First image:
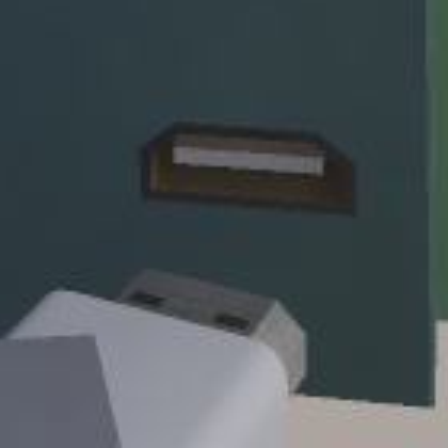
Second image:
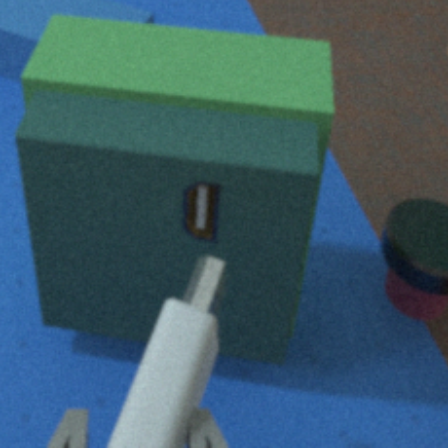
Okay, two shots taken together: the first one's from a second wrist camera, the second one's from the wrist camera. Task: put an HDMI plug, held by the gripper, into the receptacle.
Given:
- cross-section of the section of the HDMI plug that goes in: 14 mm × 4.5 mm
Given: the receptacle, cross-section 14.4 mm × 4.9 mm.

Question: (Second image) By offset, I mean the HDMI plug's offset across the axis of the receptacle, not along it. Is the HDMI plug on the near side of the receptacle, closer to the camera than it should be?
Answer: No

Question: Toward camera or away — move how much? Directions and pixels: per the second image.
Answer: 1.4 mm toward the camera.

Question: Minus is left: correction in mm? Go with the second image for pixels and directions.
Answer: -3.4 mm

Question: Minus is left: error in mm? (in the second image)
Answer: 3.4 mm

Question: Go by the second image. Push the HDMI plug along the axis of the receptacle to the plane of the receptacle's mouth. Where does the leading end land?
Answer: (218, 219)

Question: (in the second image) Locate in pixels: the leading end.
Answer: (212, 272)

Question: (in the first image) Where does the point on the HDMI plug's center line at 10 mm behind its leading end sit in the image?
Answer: (154, 385)

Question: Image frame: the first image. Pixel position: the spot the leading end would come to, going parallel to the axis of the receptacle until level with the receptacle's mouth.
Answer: (228, 205)

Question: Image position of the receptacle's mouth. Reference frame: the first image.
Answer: (246, 167)

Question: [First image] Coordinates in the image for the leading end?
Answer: (210, 315)

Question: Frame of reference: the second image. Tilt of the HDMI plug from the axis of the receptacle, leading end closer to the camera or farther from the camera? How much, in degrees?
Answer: Closer, 15°

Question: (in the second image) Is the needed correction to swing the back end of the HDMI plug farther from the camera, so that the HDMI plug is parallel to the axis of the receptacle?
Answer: No

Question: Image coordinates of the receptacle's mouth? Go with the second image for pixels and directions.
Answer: (200, 211)

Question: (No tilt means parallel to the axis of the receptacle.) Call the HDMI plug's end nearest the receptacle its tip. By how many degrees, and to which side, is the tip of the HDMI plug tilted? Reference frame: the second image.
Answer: 13° to the right

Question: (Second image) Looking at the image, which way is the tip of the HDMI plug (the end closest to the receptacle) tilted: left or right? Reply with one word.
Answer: right

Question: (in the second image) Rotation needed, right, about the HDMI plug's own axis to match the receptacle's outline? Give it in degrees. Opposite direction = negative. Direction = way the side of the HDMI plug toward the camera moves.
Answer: 0

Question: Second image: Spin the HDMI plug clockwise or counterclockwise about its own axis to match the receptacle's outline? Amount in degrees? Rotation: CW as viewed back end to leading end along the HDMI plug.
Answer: 0°

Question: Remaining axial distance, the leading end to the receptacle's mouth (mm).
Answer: 11.2 mm

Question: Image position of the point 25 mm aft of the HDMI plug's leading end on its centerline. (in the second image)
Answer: (155, 428)

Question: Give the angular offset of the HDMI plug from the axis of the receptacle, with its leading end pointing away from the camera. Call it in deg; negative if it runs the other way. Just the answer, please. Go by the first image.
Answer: 12

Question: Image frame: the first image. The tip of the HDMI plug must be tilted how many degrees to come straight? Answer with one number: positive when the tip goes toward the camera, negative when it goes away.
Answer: +12°
